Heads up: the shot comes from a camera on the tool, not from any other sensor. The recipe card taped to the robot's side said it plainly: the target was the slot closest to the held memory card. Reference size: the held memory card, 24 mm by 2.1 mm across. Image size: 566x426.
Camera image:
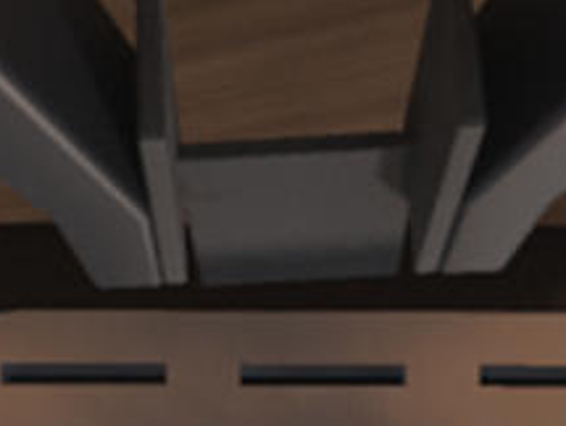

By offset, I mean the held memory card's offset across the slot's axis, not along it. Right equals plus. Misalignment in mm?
-5 mm
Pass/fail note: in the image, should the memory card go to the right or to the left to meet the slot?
To the right
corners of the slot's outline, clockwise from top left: (239, 363), (406, 364), (407, 386), (239, 385)
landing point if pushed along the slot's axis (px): (292, 371)
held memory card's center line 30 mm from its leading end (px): (296, 154)
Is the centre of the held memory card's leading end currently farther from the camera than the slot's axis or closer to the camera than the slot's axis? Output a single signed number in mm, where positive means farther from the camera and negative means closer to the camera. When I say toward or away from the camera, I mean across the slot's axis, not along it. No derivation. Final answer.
0
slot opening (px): (323, 375)
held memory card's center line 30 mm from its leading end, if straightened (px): (306, 156)
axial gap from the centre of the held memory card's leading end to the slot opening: 38 mm
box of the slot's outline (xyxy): [239, 363, 407, 386]
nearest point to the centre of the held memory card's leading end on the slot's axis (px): (336, 276)
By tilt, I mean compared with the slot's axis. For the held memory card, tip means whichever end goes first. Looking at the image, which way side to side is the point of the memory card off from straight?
Right
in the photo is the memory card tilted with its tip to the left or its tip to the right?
right
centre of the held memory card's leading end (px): (299, 272)
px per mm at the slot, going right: 6.6
